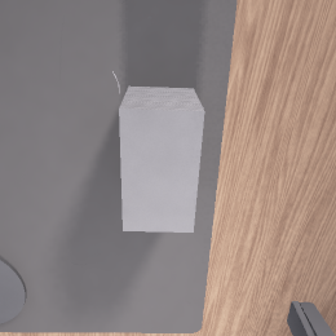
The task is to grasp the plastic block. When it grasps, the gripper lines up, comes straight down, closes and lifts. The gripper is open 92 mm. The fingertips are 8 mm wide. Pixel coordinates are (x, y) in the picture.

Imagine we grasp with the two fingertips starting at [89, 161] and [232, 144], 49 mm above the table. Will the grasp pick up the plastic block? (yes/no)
yes
